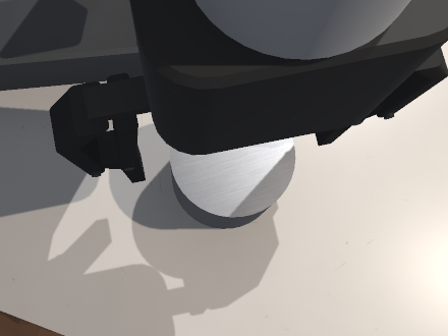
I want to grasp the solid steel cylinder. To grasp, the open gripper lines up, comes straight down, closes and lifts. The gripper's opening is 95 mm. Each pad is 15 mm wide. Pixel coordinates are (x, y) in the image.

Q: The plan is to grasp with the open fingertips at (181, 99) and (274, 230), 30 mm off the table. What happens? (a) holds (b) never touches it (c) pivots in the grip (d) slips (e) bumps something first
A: a
